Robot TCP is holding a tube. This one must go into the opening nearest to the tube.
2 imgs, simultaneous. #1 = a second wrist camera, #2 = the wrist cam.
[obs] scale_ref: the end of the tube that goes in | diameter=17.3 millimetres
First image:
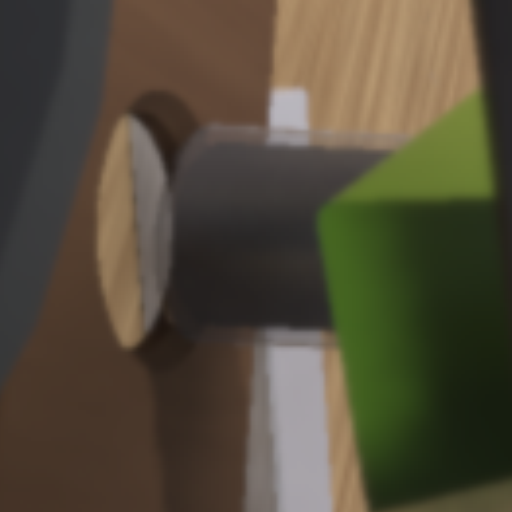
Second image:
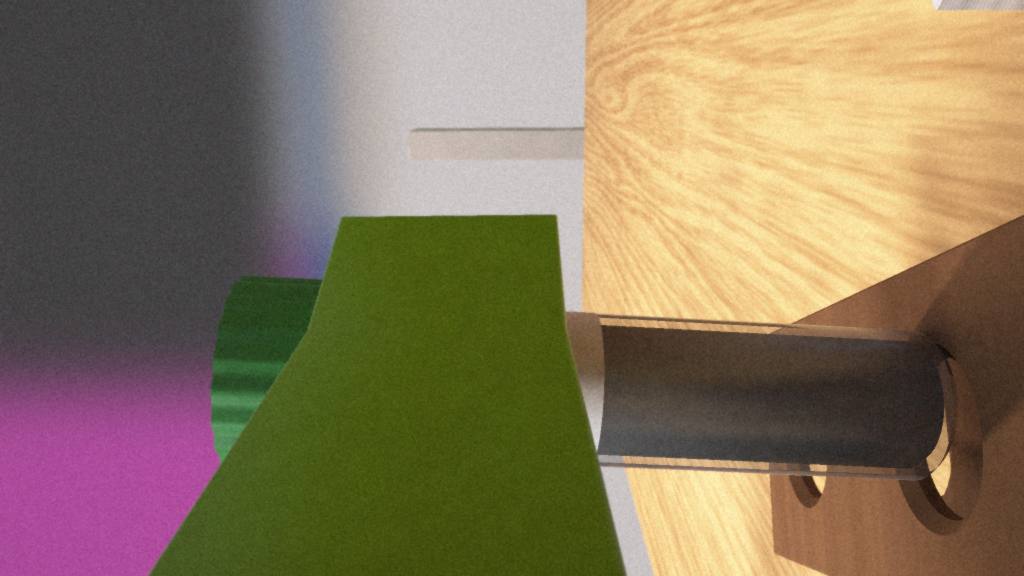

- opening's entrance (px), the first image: (164, 230)
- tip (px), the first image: (194, 232)
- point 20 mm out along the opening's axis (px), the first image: (418, 222)
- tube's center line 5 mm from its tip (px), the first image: (256, 235)
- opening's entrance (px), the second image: (930, 436)
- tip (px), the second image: (918, 404)
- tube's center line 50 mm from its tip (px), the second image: (489, 383)
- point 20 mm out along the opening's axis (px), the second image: (756, 437)
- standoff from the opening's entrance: 1 mm
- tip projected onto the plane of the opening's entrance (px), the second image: (925, 404)
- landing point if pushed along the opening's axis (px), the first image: (184, 232)
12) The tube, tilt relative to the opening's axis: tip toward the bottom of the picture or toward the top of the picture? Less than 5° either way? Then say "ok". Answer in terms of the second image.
ok
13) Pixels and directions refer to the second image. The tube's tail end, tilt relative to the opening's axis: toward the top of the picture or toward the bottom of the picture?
up
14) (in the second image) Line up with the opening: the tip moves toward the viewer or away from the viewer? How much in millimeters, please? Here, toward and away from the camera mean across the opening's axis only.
toward, 1 mm
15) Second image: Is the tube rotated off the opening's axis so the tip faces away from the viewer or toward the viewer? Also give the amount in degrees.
away, 4.2°
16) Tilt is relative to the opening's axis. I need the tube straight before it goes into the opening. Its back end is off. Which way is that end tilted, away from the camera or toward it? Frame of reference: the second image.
Toward the camera.
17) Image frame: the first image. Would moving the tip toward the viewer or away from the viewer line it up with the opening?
toward
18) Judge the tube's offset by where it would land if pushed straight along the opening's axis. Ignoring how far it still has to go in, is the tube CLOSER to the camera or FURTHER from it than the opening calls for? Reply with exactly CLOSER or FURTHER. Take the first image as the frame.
FURTHER
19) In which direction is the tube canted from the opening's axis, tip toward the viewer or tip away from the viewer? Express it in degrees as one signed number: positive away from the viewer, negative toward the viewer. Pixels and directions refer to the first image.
-1.7
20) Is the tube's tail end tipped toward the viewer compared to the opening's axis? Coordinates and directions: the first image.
no
